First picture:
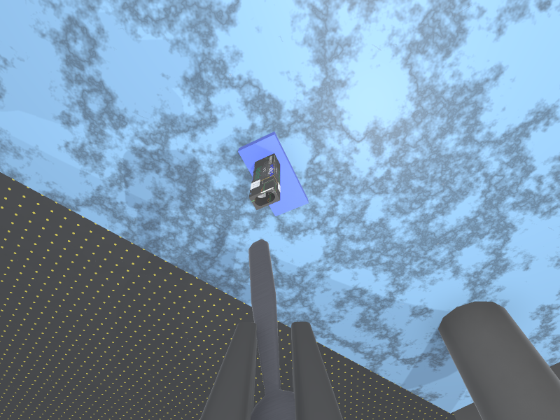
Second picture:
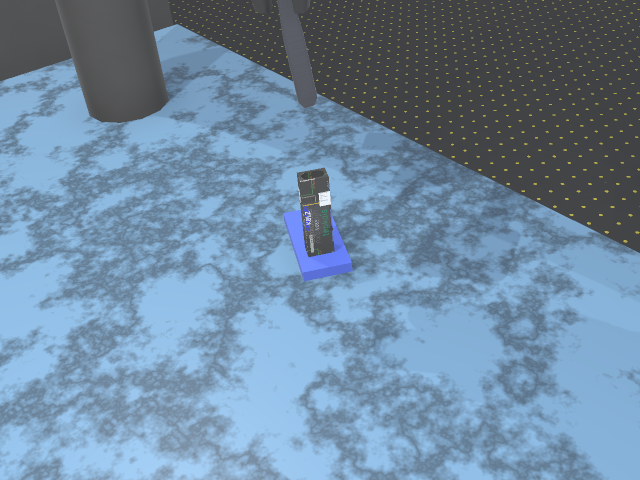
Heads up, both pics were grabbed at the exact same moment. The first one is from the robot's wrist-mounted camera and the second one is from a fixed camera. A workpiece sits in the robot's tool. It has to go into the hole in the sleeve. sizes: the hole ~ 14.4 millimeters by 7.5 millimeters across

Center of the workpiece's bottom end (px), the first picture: (258, 242)
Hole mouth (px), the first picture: (264, 198)
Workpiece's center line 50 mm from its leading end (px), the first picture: (265, 316)
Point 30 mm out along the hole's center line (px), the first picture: (262, 224)
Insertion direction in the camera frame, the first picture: [0.00, -0.53, 0.85]
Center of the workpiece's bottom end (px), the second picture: (309, 105)
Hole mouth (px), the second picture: (312, 174)
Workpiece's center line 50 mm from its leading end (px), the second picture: (289, 21)
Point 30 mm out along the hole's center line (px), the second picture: (308, 131)
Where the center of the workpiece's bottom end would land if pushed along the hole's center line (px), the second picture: (315, 174)
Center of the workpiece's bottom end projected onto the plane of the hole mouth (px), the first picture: (262, 199)
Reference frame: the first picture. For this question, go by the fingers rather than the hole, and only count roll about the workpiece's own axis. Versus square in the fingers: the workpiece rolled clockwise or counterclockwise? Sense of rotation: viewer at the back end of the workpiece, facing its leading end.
Counterclockwise
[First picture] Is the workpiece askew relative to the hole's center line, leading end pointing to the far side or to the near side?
Far side
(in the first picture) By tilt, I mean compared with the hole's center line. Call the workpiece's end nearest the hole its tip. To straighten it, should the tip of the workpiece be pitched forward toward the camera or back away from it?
The tip should be pitched forward toward the camera.
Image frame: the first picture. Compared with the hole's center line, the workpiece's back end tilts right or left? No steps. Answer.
Right
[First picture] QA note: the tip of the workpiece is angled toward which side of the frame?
Left
